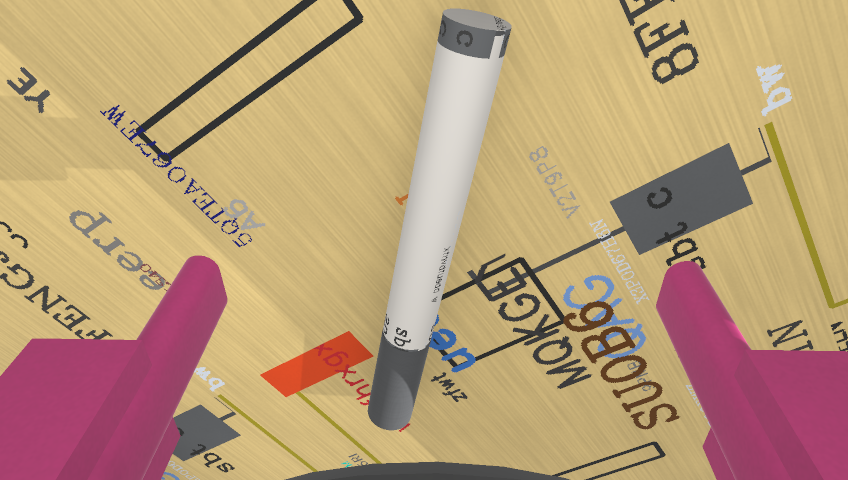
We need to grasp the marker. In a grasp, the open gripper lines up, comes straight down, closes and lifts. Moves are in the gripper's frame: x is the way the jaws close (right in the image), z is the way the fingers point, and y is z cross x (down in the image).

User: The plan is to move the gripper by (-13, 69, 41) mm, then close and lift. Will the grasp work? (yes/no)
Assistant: no

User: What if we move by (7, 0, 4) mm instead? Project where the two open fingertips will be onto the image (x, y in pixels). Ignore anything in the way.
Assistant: (267, 267) and (688, 272)

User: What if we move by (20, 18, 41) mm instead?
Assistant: (355, 239) and (670, 242)
